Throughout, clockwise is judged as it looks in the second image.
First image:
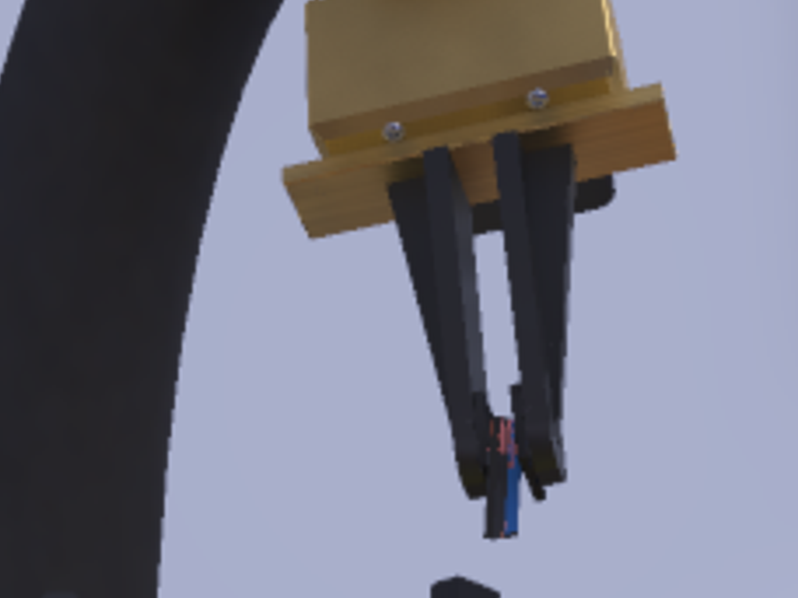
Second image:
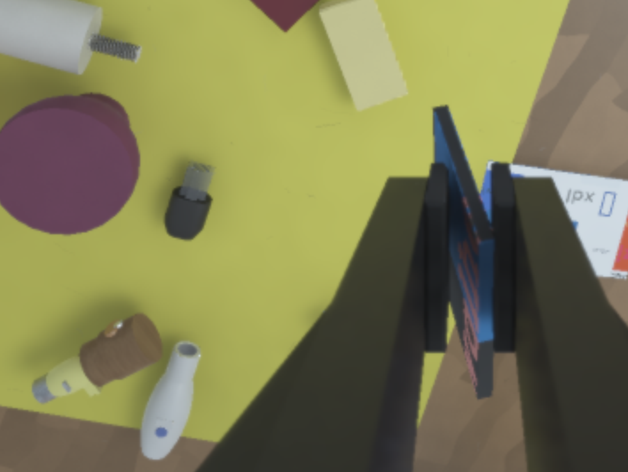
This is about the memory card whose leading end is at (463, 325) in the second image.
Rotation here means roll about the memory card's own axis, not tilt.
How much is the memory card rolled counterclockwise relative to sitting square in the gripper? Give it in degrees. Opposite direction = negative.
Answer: 14

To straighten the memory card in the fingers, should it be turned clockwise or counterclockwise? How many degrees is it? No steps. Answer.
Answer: clockwise, 14°
